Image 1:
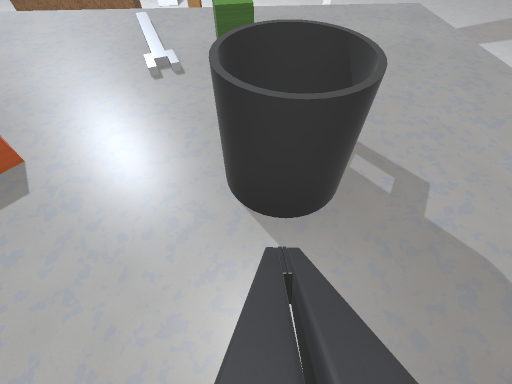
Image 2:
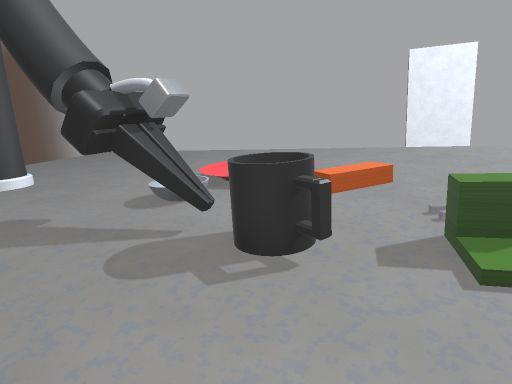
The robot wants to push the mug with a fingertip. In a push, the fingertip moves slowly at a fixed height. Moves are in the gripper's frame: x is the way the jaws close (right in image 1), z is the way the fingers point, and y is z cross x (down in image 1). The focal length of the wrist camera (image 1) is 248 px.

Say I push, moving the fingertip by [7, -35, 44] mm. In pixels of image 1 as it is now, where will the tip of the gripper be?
[288, 162]

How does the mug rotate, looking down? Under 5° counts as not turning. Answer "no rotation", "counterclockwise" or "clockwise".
no rotation

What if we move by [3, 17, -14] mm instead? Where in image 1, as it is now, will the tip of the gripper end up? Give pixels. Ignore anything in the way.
[290, 317]

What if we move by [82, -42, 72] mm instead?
[397, 149]
